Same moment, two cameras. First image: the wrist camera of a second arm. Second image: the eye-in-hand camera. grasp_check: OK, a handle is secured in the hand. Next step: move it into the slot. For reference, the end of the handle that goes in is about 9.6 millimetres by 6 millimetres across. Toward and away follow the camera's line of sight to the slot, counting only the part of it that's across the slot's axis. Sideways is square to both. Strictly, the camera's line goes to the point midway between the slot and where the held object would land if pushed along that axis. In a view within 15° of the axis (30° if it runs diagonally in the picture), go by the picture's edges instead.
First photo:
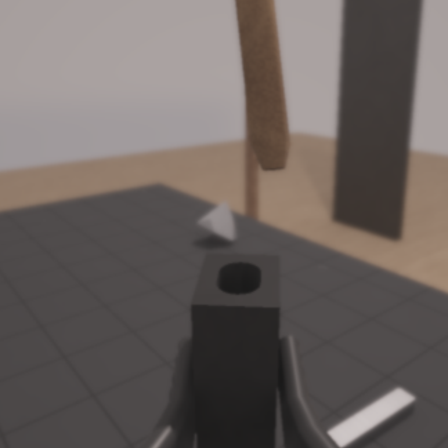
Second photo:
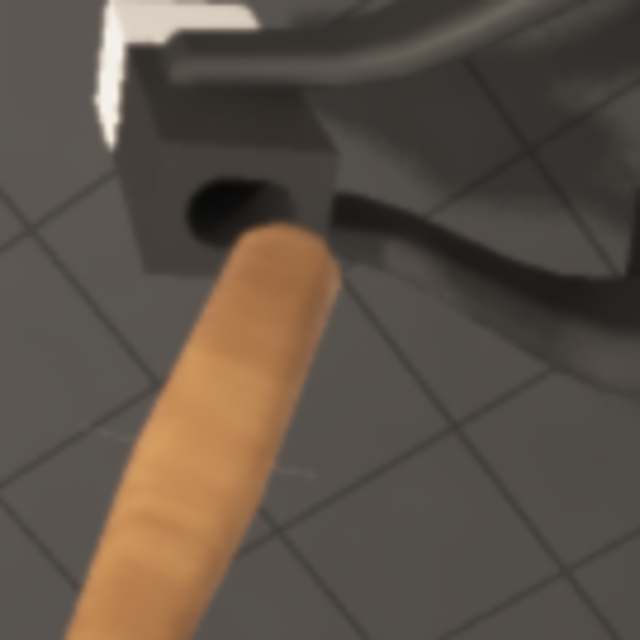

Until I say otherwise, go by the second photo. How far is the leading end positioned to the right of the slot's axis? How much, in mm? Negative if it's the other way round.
3.4
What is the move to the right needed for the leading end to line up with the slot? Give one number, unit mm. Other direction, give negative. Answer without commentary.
-3.4
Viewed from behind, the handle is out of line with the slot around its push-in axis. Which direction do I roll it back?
Counterclockwise
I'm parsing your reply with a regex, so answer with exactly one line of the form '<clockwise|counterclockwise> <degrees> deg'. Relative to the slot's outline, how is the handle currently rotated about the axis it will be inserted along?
clockwise 10 deg
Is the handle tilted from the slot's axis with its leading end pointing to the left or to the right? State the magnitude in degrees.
23° right
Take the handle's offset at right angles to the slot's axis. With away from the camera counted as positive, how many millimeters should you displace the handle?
4.7 mm
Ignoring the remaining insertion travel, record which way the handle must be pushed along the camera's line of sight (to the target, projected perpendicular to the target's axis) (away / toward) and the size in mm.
Away, 4.7 mm
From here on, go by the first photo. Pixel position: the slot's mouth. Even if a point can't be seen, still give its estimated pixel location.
(239, 277)
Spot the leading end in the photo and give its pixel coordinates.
(273, 169)
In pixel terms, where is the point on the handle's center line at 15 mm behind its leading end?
(263, 79)
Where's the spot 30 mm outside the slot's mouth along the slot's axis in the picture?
(239, 112)
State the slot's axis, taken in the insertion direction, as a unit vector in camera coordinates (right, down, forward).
[-0.01, 0.93, 0.36]
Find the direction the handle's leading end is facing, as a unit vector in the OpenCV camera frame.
[0.11, 0.99, -0.03]
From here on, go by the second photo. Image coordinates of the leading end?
(295, 246)
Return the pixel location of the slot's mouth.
(241, 214)
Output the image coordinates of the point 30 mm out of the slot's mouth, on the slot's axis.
(300, 349)
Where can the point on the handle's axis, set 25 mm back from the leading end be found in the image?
(229, 398)
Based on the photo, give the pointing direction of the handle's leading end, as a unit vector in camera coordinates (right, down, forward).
[0.36, -0.44, 0.82]
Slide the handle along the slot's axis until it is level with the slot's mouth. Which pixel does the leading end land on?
(254, 163)
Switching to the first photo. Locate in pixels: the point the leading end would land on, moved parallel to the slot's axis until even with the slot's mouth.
(271, 280)
